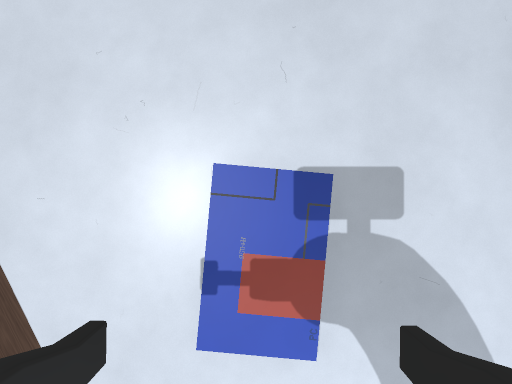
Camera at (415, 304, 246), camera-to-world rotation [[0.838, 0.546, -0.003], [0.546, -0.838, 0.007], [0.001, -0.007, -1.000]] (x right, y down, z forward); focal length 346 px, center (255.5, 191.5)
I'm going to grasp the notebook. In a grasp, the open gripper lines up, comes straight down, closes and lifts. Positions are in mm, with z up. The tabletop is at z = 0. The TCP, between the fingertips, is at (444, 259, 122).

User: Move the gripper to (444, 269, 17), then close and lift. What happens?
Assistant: The fingers miss it, and close on air.

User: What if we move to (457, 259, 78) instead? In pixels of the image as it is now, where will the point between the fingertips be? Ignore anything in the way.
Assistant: (276, 320)

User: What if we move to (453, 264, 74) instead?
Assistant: (274, 304)
